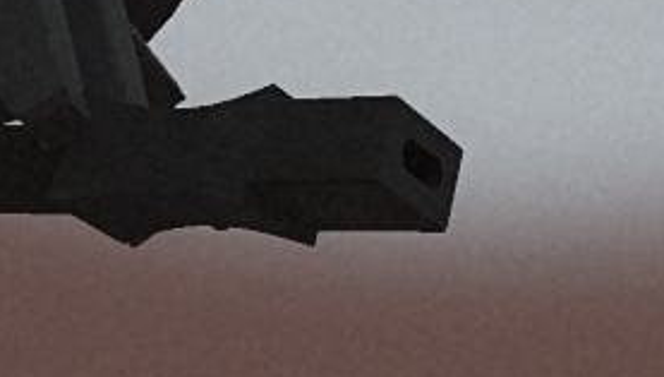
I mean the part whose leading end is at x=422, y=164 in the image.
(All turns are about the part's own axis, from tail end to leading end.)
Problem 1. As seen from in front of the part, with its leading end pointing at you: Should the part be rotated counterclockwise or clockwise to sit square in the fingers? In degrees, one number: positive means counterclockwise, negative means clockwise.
-16
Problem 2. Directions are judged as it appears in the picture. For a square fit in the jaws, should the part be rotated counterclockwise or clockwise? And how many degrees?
16 degrees clockwise
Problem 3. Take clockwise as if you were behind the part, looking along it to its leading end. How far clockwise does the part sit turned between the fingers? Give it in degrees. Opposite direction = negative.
+16
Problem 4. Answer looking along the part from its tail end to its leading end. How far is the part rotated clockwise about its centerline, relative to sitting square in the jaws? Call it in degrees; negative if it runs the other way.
+16
